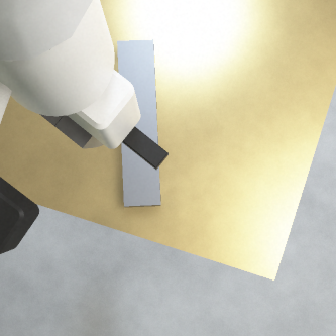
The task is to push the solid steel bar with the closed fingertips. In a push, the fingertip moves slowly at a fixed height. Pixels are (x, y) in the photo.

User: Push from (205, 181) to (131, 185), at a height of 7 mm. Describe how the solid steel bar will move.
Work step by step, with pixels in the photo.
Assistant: In the photo, it goes mostly left.
The center of mass is at (139, 124).
The push's line passes below the center of mass.
Pushing left, below the center of mass, turns it clockwise.
Answer: It slides, and turns clockwise by about 20° (seen from above).
